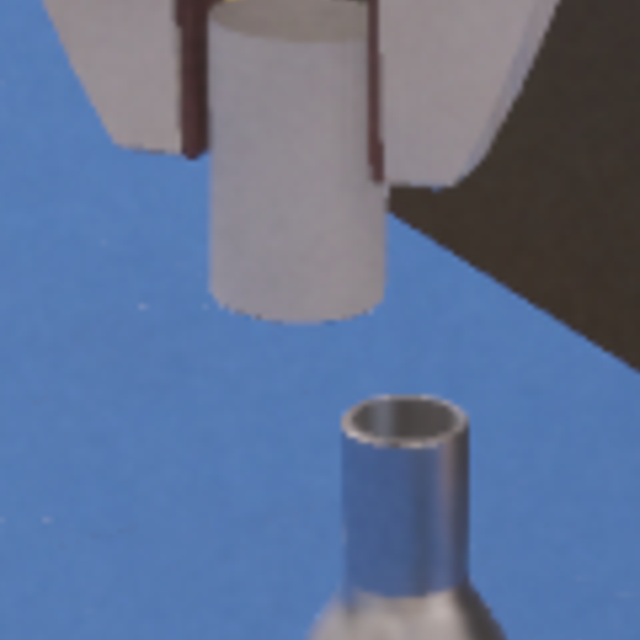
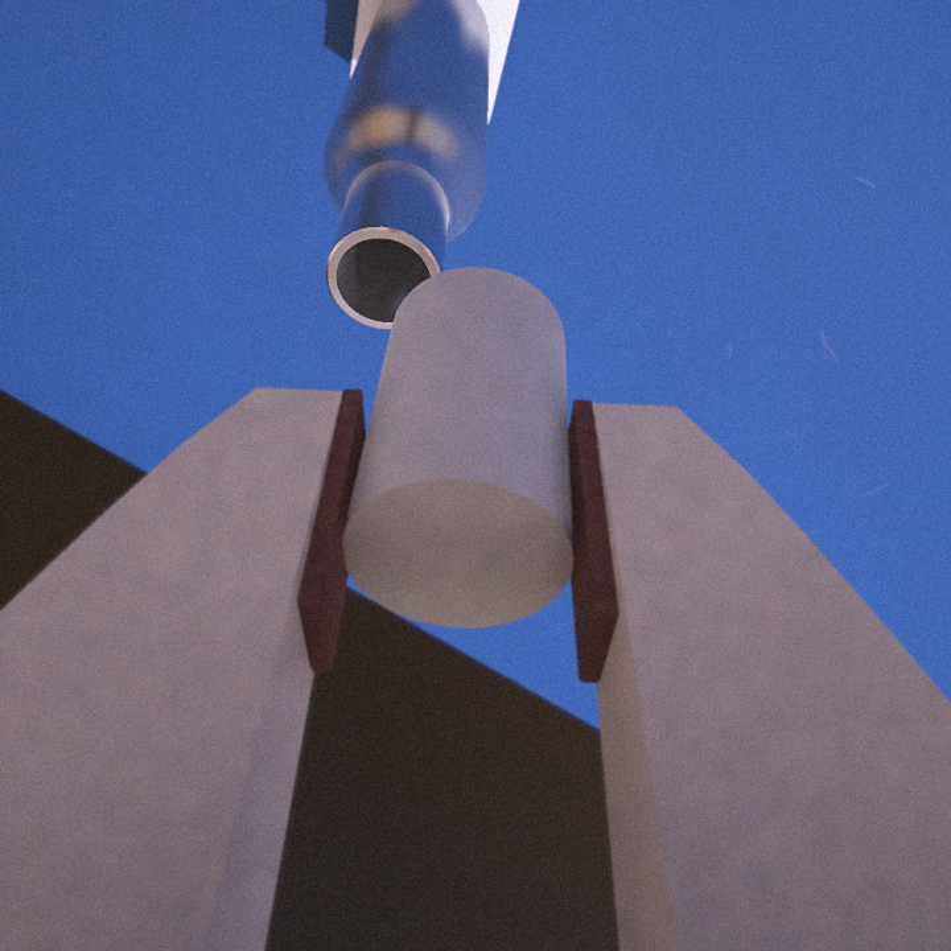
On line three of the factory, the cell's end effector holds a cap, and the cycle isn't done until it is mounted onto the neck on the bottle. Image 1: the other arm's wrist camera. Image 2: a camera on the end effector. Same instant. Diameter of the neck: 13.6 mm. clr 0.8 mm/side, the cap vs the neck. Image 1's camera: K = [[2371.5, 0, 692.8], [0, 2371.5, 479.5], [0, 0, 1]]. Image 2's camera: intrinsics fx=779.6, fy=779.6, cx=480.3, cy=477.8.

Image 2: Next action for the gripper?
Tilt the cap's rear end 2° to the right, pivoting on its leading end. Move the cap 11 mm to the left and 3 mm further from the camera. Then guide it straight on.

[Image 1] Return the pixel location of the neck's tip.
(405, 418)

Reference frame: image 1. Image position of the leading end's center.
(297, 291)

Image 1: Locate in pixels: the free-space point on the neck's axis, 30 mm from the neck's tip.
(404, 145)

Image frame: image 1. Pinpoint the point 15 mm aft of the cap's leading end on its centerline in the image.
(299, 153)

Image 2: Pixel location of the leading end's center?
(477, 343)

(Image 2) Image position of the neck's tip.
(383, 282)

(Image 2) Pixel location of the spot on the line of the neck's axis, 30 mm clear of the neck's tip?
(348, 458)

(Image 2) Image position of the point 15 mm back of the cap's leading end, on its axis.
(468, 439)

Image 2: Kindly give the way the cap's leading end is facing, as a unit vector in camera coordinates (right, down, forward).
[0.05, -0.70, 0.71]

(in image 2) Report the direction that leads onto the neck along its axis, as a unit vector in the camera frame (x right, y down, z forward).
[0.02, -0.71, 0.71]

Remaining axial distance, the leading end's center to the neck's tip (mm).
13 mm

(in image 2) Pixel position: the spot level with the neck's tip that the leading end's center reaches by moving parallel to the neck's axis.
(480, 276)

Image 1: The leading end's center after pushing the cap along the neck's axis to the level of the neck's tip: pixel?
(300, 409)
